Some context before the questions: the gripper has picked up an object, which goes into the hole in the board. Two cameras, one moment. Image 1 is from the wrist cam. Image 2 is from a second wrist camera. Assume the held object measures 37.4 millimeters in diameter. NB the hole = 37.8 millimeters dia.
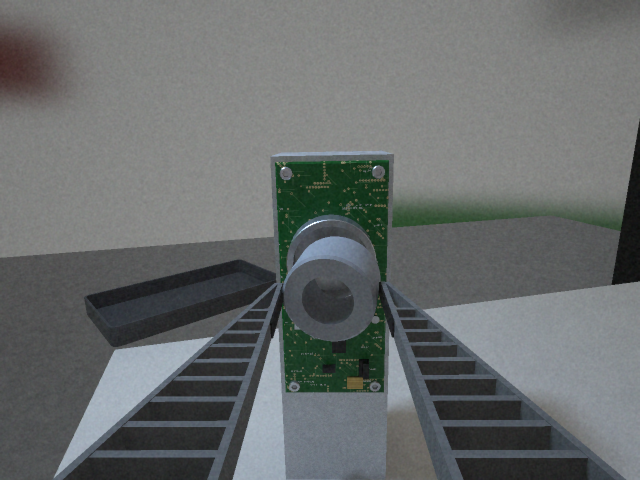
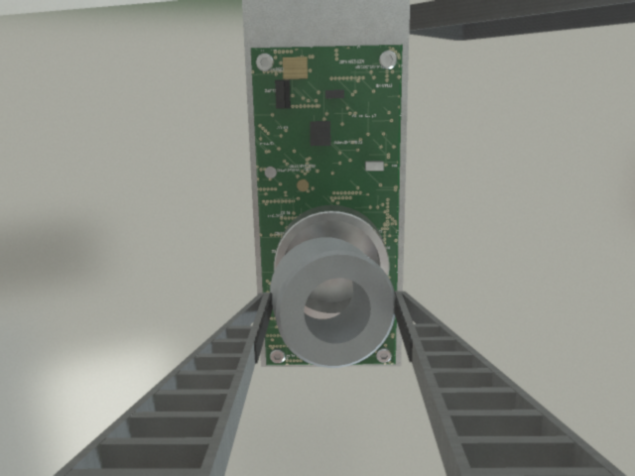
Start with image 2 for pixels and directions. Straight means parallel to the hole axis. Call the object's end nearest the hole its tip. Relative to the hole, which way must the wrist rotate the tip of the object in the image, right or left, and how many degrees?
Right, 11 degrees

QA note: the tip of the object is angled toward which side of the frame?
Left

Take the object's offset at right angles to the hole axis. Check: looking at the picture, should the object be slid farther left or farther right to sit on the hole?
Farther right

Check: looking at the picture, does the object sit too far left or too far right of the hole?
Too far left

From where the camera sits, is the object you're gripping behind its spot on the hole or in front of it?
Behind

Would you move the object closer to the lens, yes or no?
Yes

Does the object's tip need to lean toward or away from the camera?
It needs to lean toward the camera.
